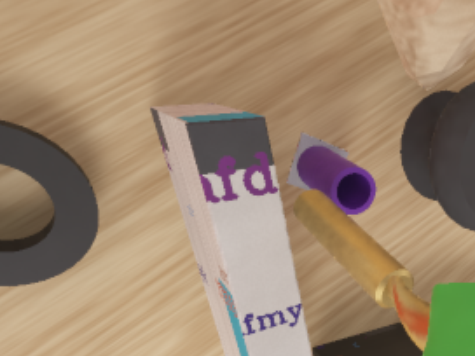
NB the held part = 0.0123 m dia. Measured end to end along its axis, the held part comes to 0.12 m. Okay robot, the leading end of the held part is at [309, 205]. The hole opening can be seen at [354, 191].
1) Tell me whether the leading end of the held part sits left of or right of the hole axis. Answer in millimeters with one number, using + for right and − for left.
-16.7

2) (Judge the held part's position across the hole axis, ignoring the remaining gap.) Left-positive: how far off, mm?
16.7 mm

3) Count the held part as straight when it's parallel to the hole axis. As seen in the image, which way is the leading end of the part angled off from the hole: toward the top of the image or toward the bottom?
top

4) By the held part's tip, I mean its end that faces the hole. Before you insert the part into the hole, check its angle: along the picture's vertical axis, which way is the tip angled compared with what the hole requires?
Up

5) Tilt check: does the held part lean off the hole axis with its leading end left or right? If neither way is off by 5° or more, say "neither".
neither

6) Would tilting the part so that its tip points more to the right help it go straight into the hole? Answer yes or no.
yes
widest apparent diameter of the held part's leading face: 30 px
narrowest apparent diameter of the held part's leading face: 26 px
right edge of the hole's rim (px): [370, 188]
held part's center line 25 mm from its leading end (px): [346, 240]
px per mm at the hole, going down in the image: 2.8
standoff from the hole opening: 1.9 mm
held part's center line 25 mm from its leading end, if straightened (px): [339, 230]
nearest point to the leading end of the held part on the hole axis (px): [356, 193]
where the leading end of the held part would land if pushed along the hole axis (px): [308, 203]
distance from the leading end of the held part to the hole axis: 16.7 mm
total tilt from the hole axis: 10°
